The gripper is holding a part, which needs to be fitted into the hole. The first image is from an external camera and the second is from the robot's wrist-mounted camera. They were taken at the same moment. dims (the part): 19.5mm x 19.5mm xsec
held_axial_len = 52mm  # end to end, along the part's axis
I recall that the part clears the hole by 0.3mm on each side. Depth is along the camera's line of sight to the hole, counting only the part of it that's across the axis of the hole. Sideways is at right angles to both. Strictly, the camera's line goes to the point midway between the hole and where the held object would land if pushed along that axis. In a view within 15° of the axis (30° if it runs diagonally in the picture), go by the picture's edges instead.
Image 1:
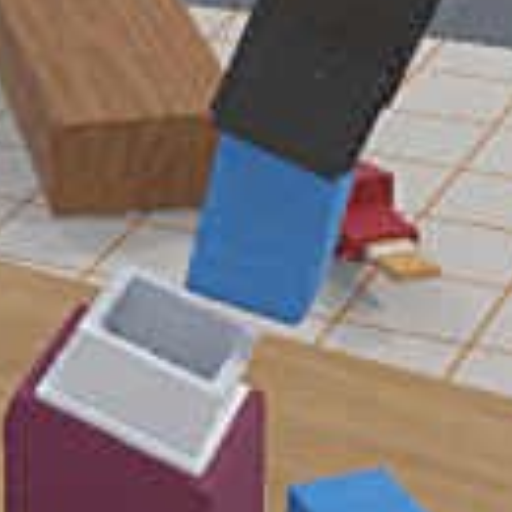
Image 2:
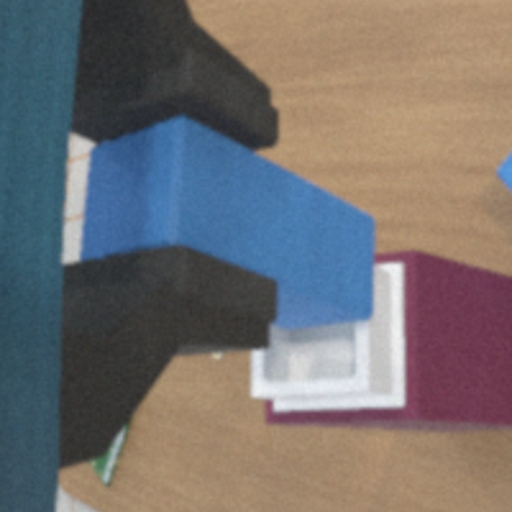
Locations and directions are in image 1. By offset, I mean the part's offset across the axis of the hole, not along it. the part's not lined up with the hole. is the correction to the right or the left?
to the left

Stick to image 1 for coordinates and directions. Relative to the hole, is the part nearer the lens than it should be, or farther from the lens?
Farther

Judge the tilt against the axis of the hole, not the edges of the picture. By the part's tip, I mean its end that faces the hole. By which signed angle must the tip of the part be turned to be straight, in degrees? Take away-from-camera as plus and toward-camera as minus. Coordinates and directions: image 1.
+4°

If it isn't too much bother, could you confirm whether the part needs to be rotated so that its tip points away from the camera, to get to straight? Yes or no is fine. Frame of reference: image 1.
Yes

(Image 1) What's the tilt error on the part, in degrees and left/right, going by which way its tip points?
9° right

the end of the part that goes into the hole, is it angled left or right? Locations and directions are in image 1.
right

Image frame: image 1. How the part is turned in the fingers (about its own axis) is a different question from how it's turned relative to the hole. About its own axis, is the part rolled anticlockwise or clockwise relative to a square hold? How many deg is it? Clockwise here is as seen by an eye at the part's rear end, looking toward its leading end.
0 deg
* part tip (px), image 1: [253, 289]
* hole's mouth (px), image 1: [172, 327]
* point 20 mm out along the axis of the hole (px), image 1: [216, 229]
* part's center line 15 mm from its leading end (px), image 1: [275, 207]
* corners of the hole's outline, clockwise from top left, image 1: [133, 273], [245, 328], [212, 384], [96, 327]
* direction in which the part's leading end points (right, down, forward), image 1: [-0.16, 0.90, 0.40]
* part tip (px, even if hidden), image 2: [331, 274]
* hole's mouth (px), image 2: [308, 329]
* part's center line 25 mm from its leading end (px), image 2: [245, 238]
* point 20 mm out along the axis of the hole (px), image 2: [257, 314]
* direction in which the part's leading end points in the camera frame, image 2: [0.55, 0.07, 0.83]
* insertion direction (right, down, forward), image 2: [0.42, 0.01, 0.91]
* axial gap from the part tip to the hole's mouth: 8.2 mm
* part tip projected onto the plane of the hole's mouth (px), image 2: [348, 282]
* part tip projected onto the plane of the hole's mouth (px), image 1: [235, 328]
